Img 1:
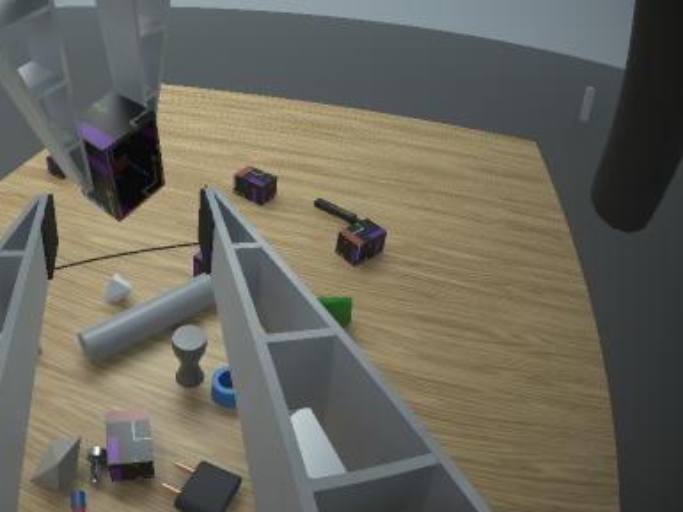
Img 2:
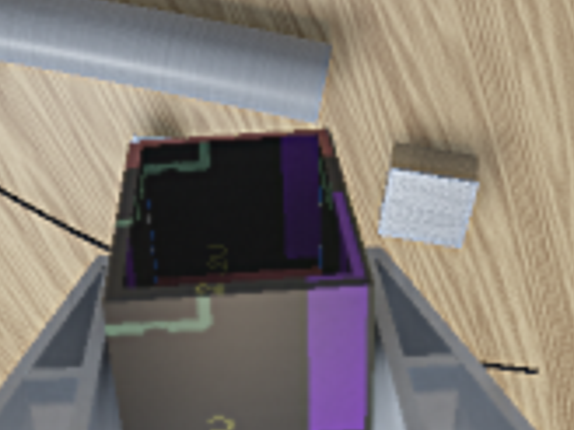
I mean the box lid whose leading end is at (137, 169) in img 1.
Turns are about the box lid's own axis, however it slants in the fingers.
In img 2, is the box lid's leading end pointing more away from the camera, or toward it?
Toward
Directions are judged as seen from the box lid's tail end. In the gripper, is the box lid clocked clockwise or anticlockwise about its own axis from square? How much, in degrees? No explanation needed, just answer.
1 degree clockwise
